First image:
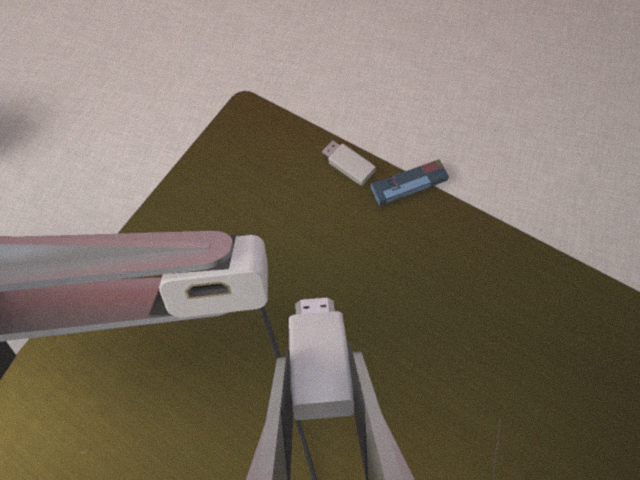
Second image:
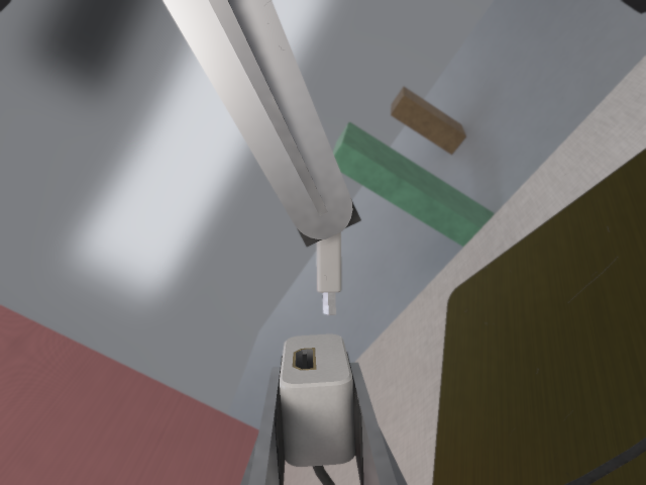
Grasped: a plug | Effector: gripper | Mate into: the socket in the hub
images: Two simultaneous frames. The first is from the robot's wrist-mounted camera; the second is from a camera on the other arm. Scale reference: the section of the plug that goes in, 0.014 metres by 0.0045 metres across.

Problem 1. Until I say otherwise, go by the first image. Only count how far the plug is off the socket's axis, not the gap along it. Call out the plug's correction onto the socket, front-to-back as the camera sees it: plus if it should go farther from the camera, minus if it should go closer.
-3 mm
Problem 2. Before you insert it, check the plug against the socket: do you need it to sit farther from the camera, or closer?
Closer
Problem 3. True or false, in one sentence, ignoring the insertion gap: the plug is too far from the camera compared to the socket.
True, it is too far from the camera.
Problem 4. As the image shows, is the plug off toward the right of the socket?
Yes
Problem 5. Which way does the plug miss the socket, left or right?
right
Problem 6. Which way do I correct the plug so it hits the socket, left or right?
left
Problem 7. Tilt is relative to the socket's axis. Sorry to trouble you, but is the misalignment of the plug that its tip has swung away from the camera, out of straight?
No
